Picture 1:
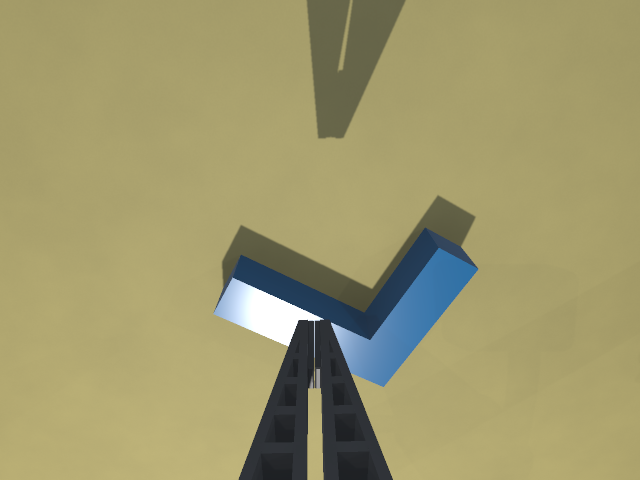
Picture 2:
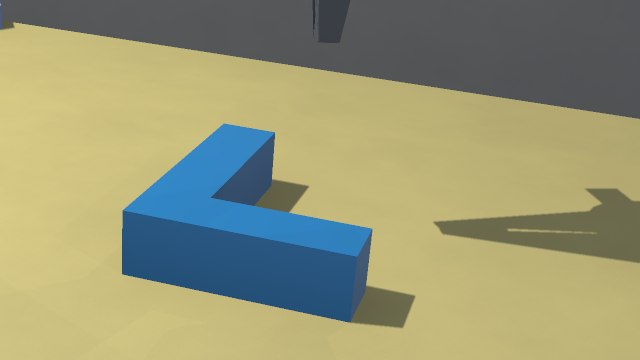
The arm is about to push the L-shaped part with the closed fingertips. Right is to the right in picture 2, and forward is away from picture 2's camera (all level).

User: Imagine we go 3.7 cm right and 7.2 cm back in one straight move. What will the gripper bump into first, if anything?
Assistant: Nothing
